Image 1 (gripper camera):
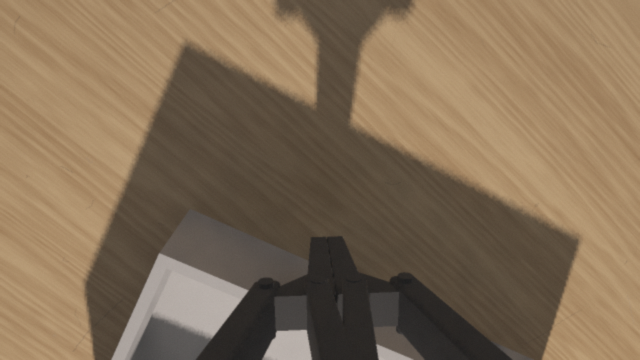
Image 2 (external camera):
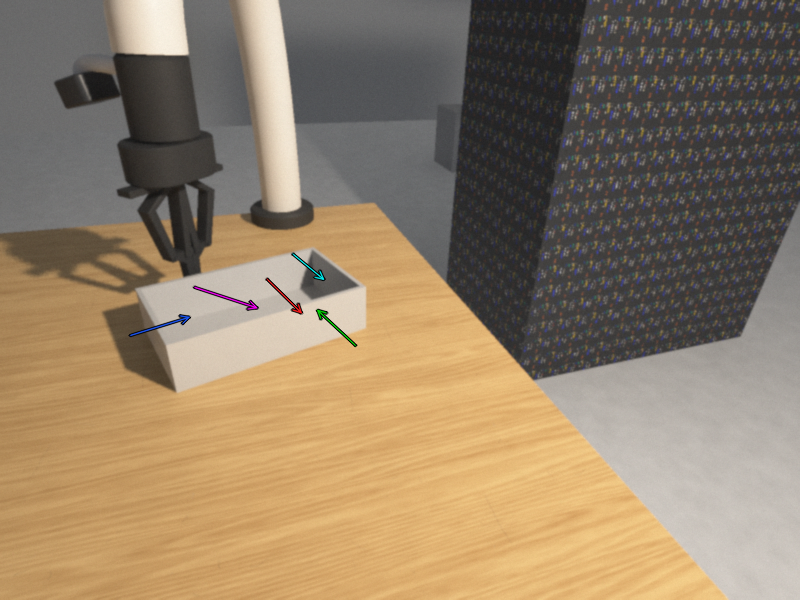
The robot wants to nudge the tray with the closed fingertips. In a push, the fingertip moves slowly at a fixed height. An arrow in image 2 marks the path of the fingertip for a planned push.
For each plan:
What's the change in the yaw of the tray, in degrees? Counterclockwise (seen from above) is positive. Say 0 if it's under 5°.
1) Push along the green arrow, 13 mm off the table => 19
